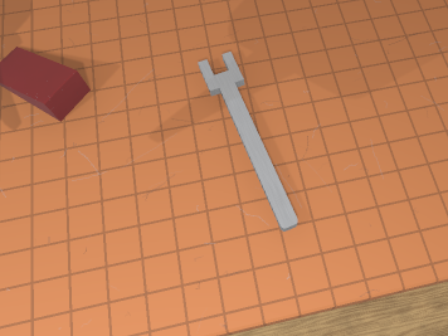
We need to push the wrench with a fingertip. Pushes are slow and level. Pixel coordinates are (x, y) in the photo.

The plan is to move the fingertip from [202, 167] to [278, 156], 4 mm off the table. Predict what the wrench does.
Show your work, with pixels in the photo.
In the photo, it goes mostly right.
The center of mass is at [246, 129].
The push's line passes below the center of mass.
Pushing right, below the center of mass, turns it counterclockwise.
Answer: It slides, and turns counterclockwise by about 20° (seen from above).
